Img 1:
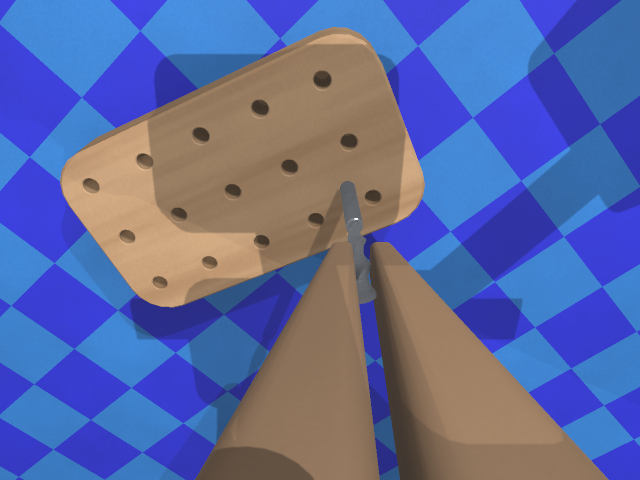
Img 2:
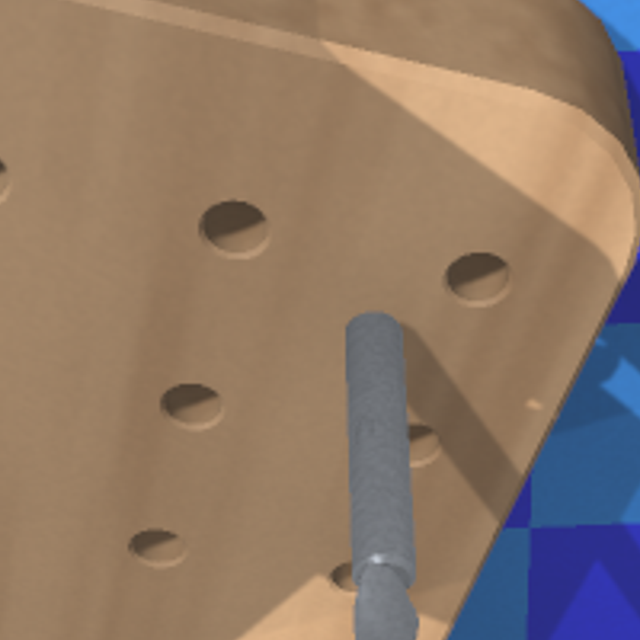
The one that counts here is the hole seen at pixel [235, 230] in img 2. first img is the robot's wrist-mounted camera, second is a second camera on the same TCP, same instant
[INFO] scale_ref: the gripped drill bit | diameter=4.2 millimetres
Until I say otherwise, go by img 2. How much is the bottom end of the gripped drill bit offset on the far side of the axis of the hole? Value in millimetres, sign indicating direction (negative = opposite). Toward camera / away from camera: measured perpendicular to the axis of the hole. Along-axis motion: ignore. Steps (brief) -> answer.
Img 2: leading end at x=373, y=329, hole at x=235, y=230
Img 1: leading end at x=347, y=187, hole at x=348, y=142
Let g be the gap along the axis, d the offset away from img 2's camera, and s the offset to the right in img 2
s ≈ 9.9 mm
In img 2 it looks 6.2 mm out along the axis: 0.64 g + 0.77 d - 0.05 s = 6.2
In img 1 it looks -2.3 mm across the axis (right is positive): -0.9 d + 0.44 s = -2.3
Solving: g = 1.6 mm, d = 7.4 mm
Answer: 7.4
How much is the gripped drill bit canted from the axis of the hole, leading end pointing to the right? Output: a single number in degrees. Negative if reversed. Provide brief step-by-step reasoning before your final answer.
Leading end at x=373, y=329
20 mm back along its center line: x=382, y=535
If it were straight, that would be at x=378, y=539
The difference has a component of 4.2 px to the right
At about 15.05 px/mm, that's 4.2 / 15.05 = 0.3 mm
Its tail end leans asin(0.3 / 20) = 1° that way, so its leading end points to the left
Answer: -1
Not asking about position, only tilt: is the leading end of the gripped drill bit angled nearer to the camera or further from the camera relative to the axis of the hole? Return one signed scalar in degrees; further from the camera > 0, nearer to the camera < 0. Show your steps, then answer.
Leading end at x=373, y=329
20 mm back along its center line: x=382, y=535
If it were straight, that would be at x=378, y=539
The difference has a component of 3.8 px nearer to the camera
At about 9.77 px/mm, that's 3.8 / 9.77 = 0.4 mm
Its tail end leans asin(0.4 / 20) = 1° that way, so its leading end points further from the camera
Answer: 1
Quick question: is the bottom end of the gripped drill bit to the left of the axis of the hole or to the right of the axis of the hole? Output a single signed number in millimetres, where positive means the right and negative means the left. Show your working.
Leading end at x=373, y=329, hole at x=235, y=230
Gap along the axis ≈ 1.5 mm
Pushed straight in, it lands at x=373, y=315
Its miss has a component of 138.6 px to the right
Scale that way ≈ 13.97 px/mm
Offset = 138.6 / 13.97 = 9.9 mm
Answer: 9.9
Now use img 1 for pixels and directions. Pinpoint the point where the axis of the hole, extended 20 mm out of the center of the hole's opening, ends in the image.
x=353, y=169
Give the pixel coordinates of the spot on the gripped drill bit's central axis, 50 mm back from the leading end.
x=365, y=289
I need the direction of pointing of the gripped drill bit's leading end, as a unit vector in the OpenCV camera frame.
[-0.02, -0.48, 0.88]
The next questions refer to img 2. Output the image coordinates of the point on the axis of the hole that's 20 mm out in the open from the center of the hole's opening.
x=225, y=442
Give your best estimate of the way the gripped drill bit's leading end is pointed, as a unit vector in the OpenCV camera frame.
[-0.05, -0.81, 0.58]
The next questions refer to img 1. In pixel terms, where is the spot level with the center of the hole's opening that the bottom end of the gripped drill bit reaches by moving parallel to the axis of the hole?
x=347, y=185
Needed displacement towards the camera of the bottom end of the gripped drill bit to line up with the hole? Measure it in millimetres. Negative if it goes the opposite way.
12.2
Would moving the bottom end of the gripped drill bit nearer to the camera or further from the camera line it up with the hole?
nearer
